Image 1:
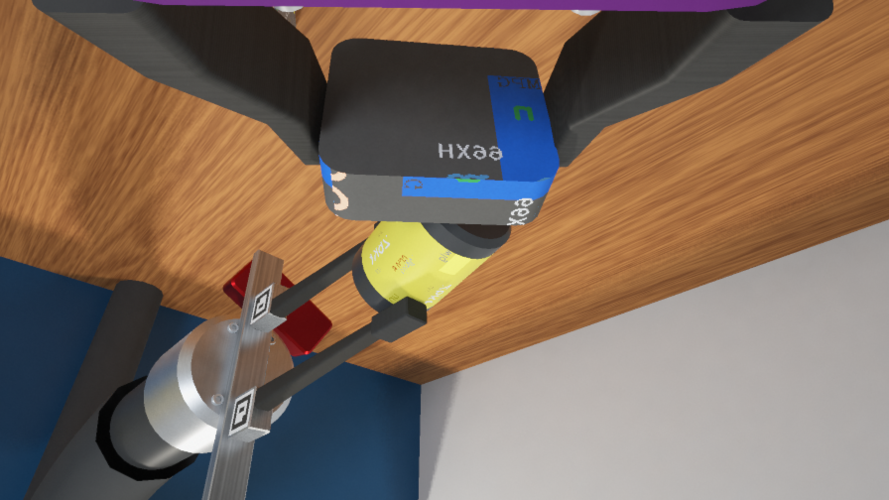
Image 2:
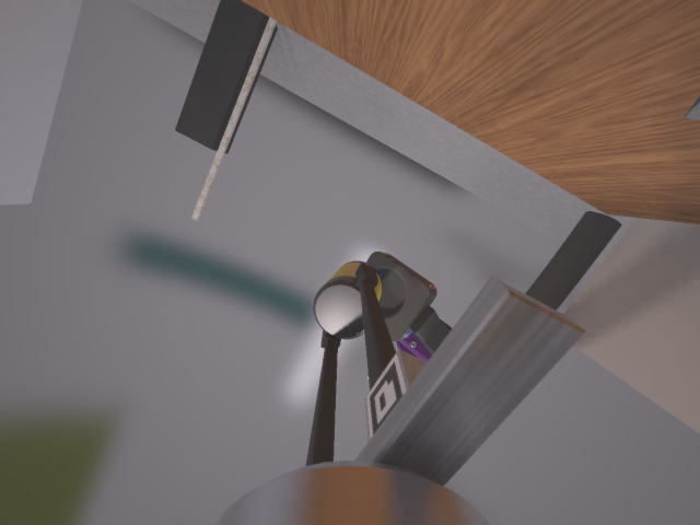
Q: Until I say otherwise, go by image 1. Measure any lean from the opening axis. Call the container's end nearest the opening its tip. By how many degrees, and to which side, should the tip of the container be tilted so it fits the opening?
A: 25° to the left
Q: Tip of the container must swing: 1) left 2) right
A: 1
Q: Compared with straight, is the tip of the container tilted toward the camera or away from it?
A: The tip is tilted 9° away from the camera.
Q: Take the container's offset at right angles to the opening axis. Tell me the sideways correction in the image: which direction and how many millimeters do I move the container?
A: Left, 10 mm
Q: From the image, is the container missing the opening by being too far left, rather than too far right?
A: No
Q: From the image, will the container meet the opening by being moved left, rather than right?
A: Yes
